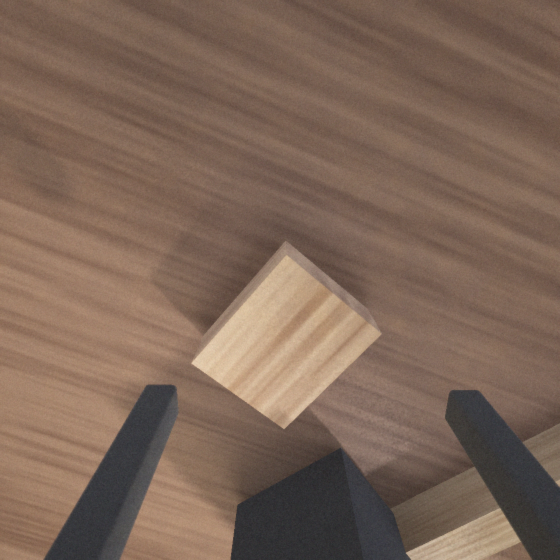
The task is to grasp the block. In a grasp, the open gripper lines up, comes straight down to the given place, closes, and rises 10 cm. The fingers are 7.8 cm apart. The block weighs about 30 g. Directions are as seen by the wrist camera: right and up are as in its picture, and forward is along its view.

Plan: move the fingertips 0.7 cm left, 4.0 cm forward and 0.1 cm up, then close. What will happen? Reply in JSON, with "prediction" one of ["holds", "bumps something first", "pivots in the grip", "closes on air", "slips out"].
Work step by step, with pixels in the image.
Open fingertips: (187, 367) and (384, 370)
Their height above the table: 0.9 cm
Way in: clear.
The fingers overlap it by 1.3 cm from their tips.
They meet a corner or a slope.
That's too steep for friction to hold.
Answer: {"prediction": "slips out"}
